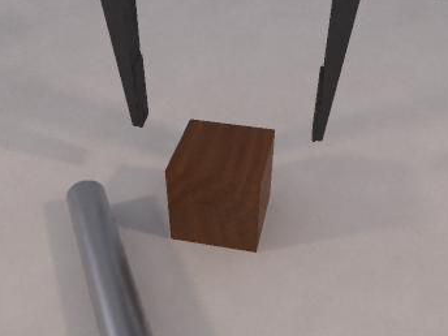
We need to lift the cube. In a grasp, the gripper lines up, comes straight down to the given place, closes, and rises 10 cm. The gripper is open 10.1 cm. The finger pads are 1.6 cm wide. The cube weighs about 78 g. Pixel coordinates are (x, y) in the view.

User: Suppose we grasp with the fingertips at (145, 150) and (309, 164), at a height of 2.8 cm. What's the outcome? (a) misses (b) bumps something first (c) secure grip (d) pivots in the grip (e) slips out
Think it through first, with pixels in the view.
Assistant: Way in: clear.
The fingers overlap it by 2.3 cm from their tips.
Width at the pads: 5.0 cm
Once gripped, the pads press on it head-on.
Weight: about 78 g
Center of mass: (222, 184), 2.3 cm horizontally from the middle of where it's gripped
The pads can hold that.
Answer: c
